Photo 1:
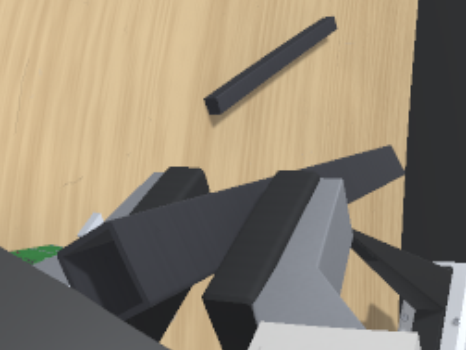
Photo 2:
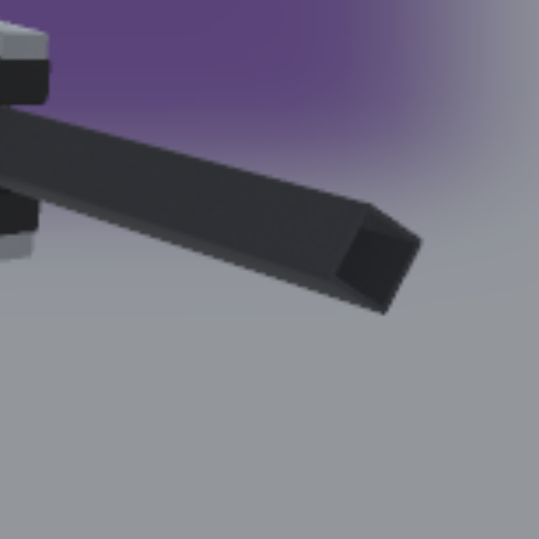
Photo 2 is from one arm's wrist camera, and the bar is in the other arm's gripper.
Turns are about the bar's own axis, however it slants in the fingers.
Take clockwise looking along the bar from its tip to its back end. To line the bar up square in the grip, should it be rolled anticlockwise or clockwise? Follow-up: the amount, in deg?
27° anticlockwise
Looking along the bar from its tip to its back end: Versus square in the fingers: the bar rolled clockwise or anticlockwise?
Clockwise
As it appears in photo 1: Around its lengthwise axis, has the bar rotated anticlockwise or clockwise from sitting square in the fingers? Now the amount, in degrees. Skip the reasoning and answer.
27° anticlockwise
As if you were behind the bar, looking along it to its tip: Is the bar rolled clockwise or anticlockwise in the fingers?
Anticlockwise
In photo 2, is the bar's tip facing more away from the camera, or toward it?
Toward
